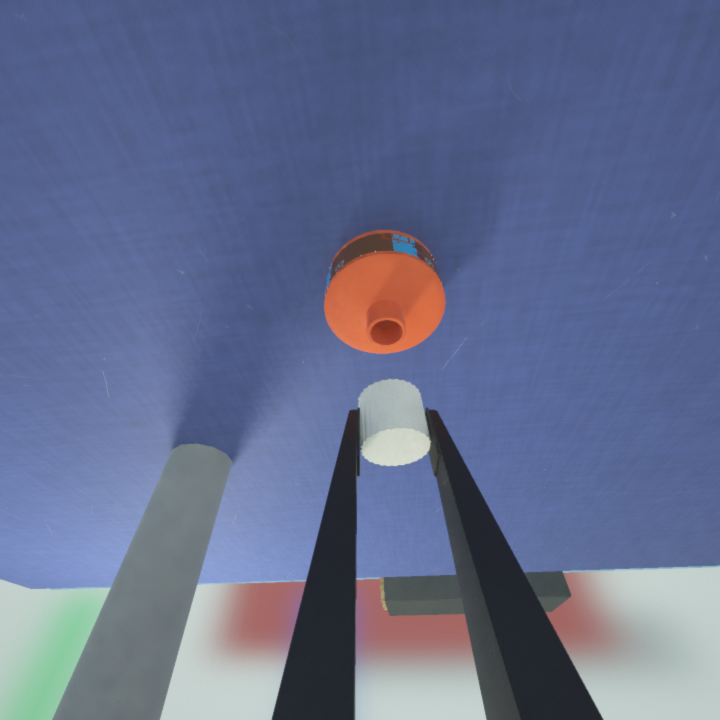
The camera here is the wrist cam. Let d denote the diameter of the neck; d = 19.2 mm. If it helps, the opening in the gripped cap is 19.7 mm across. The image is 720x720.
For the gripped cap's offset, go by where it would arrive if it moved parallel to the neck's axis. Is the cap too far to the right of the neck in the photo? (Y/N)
N
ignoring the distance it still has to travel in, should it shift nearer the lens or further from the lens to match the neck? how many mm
nearer the lens, 2.4 mm
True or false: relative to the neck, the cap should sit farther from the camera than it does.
False
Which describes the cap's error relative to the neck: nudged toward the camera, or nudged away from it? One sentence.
It's nudged away from the camera.
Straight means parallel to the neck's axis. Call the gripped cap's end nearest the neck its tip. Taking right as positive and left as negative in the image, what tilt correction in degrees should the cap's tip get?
2.3°
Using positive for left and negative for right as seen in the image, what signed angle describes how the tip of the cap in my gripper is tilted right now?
2.3°
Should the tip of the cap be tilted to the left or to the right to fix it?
The tip should be tilted to the right.
